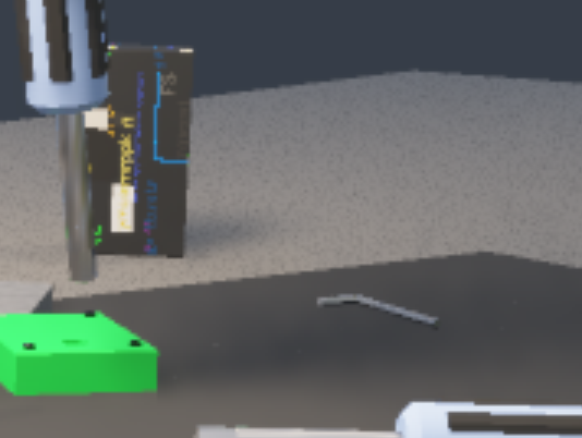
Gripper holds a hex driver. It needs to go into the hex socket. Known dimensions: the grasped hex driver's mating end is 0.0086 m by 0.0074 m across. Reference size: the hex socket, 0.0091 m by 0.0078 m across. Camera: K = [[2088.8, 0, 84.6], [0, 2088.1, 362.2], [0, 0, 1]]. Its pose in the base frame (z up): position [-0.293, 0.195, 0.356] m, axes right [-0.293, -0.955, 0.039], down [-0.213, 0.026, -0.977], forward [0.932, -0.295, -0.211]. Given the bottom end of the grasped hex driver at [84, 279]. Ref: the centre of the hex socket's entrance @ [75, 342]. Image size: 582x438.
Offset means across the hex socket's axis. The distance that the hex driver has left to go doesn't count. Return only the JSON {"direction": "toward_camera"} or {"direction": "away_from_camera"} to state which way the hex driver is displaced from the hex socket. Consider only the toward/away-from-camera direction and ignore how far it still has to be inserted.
{"direction": "toward_camera"}
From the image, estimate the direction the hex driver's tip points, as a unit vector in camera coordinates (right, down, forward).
[0.08, 0.94, 0.33]
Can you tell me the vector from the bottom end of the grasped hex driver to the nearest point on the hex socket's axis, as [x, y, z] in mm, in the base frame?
[15.6, -2.7, 0.0]
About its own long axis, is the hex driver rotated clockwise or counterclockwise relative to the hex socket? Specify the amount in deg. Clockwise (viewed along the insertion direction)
Can't tell exactly from this view: somewhere between 38° clockwise and 16° counterclockwise. I'd look again from closer, or from another side.
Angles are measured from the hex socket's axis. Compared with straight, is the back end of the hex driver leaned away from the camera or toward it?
Toward the camera
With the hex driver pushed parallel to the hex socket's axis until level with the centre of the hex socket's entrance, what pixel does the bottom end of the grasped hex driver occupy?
[81, 353]
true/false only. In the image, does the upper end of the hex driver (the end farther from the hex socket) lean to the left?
true
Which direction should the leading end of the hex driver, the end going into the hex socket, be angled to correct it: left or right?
left
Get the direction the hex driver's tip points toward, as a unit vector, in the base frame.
[0.08, -0.15, -0.98]
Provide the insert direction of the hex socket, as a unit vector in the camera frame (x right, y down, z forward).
[-0.04, 0.98, 0.21]
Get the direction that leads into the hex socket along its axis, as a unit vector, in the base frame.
[0.00, 0.00, -1.00]
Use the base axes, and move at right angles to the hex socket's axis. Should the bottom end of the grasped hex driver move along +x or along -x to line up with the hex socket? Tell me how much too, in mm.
Hard to tell from this view: somewhere between 8.0 mm +x and 20.0 mm +x. A closer look or another angle would help.
